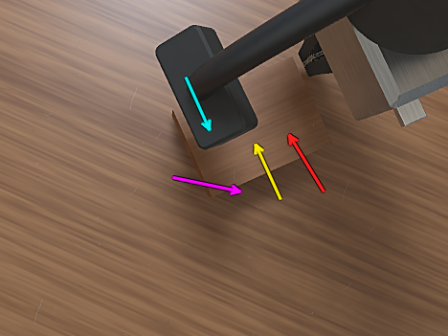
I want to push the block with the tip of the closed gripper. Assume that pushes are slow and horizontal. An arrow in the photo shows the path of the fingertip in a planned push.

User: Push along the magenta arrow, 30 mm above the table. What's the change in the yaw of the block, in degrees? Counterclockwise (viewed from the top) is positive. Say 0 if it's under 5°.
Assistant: 26

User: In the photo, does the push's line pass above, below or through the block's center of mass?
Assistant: Below it

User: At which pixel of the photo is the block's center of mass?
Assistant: (248, 129)

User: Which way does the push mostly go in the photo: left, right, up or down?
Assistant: right
